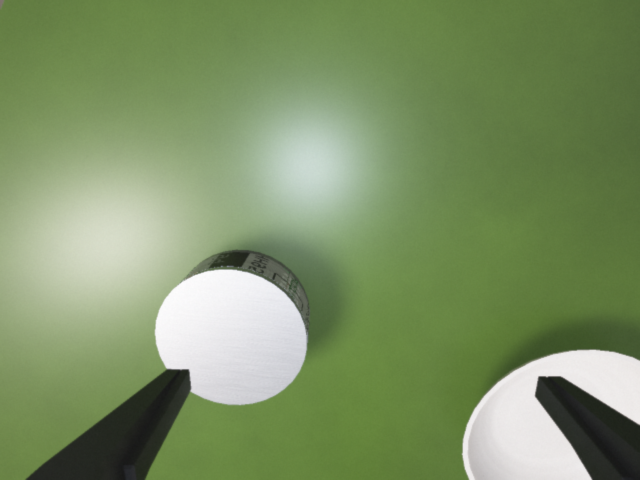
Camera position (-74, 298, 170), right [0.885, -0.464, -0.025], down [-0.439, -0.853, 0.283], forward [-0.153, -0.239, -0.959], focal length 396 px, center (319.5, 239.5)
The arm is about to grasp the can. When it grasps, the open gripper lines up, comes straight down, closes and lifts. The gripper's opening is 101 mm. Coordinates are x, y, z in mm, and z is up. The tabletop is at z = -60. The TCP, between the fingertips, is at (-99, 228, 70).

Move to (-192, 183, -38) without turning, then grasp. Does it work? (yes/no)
no
